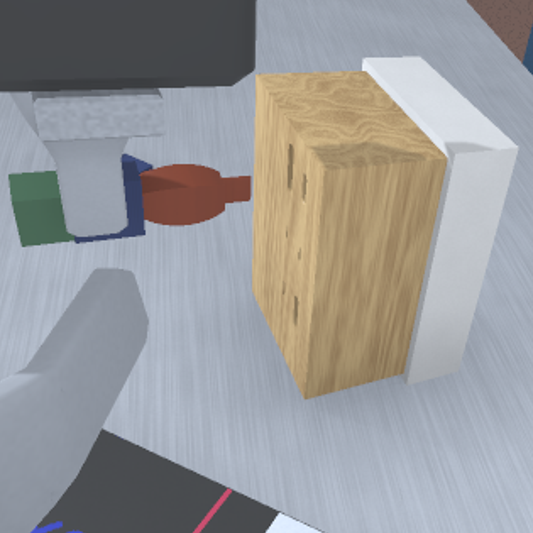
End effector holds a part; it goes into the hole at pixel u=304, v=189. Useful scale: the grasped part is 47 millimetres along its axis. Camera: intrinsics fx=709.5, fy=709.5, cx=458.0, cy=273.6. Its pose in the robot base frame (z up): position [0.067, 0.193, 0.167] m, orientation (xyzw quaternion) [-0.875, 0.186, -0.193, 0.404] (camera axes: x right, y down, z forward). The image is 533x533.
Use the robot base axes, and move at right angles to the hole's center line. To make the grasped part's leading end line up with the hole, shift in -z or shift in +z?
-z
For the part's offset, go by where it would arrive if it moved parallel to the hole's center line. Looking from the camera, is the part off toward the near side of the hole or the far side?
Near side
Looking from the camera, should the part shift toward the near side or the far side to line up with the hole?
Far side
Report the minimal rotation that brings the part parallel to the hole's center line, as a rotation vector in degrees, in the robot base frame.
[0, 0, 1]
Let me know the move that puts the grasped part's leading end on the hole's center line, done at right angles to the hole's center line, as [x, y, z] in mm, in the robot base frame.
[0.0, 3.1, -4.0]
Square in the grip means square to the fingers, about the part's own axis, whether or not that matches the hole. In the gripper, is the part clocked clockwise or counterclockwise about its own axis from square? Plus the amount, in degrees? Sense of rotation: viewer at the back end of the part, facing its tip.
Clockwise, 4 degrees
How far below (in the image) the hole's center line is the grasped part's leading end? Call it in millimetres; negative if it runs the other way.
-2
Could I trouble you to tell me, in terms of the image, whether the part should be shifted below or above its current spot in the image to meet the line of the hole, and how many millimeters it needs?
Below, 2 mm
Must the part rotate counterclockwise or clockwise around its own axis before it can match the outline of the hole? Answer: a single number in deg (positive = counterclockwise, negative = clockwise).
4
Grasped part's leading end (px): (250, 188)
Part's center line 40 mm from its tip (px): (56, 206)
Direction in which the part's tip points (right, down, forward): [0.87, -0.15, 0.48]
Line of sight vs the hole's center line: 72 degrees
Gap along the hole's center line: 14 mm
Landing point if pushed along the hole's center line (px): (309, 181)
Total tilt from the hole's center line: 1 degree
